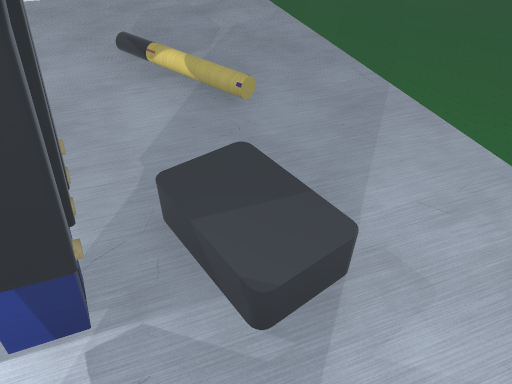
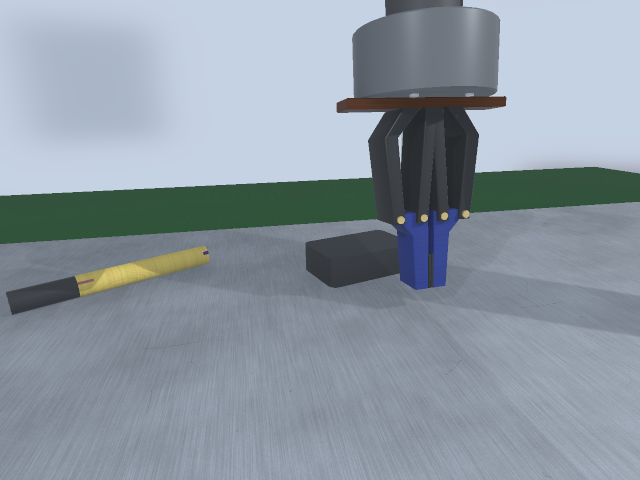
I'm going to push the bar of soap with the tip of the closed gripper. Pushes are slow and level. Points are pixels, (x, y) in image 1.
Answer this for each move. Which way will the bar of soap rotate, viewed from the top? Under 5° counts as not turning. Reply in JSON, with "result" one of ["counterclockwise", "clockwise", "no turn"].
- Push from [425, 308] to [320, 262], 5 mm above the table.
{"result": "no turn"}
